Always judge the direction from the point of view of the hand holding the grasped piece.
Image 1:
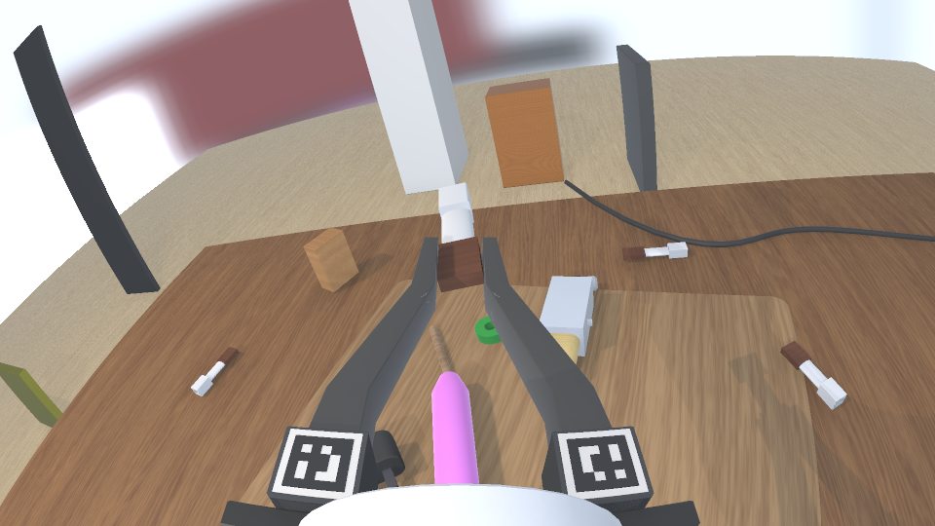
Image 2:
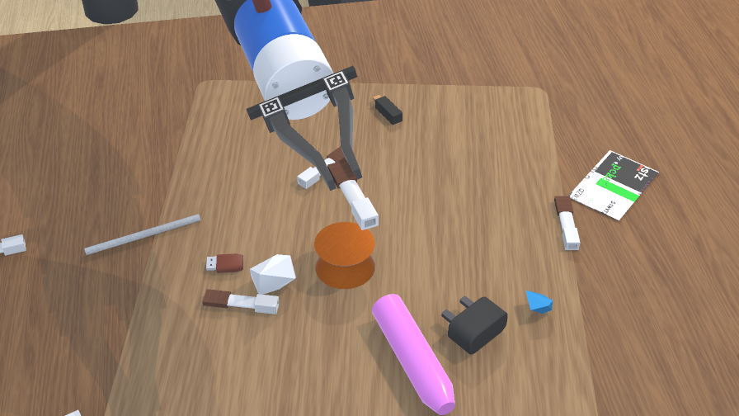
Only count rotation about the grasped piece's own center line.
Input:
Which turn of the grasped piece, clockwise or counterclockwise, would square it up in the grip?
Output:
Clockwise
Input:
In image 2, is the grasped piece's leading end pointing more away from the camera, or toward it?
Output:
Toward
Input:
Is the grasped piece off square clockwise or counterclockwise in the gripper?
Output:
Counterclockwise
